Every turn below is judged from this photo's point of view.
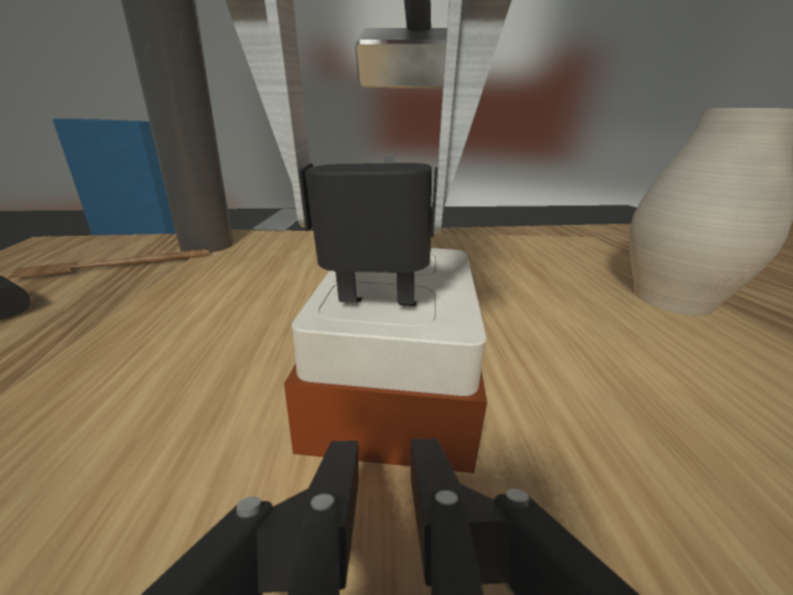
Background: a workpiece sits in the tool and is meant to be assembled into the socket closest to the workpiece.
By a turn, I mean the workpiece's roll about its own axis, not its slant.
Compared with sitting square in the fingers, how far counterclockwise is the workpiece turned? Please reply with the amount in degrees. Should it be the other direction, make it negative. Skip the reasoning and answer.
0
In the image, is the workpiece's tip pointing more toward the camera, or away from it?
away
